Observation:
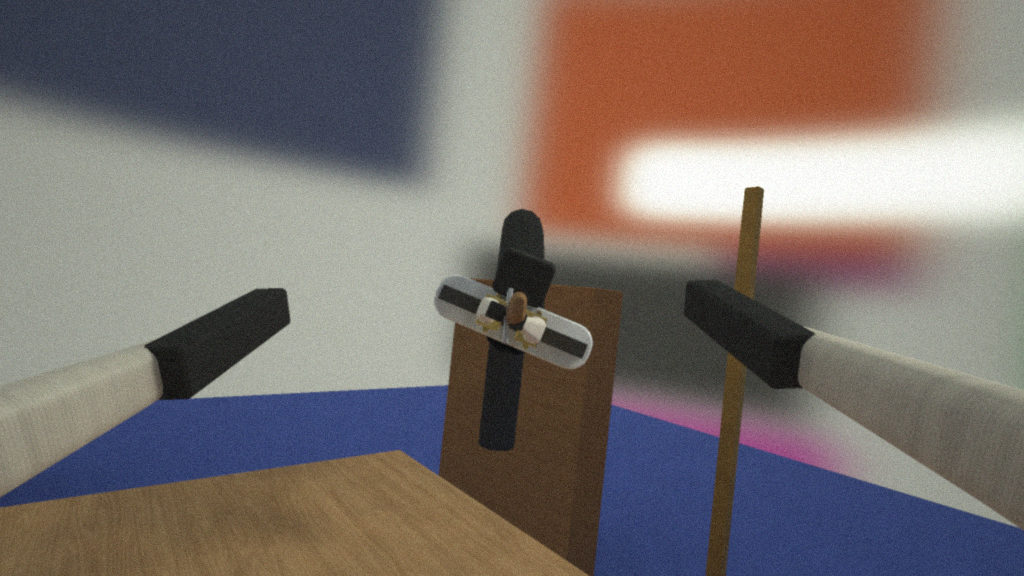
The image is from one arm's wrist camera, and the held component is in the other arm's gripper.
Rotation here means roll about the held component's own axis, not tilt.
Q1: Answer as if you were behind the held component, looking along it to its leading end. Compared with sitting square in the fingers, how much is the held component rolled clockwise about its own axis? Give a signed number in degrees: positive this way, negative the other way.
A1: 17
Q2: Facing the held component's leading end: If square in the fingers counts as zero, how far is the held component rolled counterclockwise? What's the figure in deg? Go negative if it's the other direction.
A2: 17
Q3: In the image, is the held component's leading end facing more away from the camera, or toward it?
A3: Toward
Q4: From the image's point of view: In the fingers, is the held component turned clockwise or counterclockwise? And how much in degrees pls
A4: 17° counterclockwise
